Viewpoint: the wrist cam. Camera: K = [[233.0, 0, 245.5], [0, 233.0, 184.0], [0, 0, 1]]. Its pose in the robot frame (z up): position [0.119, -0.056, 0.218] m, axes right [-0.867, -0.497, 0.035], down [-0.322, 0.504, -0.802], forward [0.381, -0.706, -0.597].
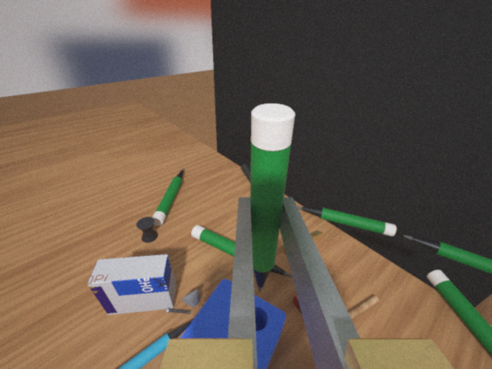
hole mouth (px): x=256, y=318
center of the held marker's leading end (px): x=259, y=291
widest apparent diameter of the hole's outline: 24 px
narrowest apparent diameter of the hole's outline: 22 px
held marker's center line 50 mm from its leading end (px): x=262, y=250
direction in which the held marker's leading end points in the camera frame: [0.00, 0.78, 0.62]
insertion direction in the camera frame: [-0.04, 0.80, 0.60]
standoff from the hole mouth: 41.8 mm
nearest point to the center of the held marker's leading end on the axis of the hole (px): x=260, y=292
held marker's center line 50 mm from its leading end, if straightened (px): x=265, y=249
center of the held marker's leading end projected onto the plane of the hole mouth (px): x=256, y=316

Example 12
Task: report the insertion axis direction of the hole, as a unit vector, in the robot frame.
[0.00, 0.00, -1.00]

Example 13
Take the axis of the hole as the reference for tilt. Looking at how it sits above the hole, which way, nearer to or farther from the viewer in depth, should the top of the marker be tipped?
Away from the viewer

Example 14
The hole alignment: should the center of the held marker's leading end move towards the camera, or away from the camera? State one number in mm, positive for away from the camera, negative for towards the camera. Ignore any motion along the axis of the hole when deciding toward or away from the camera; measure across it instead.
-1.5

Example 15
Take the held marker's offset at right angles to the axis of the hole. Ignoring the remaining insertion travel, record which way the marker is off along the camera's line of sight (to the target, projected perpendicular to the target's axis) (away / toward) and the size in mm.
Away, 1.5 mm

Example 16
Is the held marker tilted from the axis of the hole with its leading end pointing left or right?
right

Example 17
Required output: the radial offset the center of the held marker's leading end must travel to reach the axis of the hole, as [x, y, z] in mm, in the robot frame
[-0.7, 1.3, 0.0]
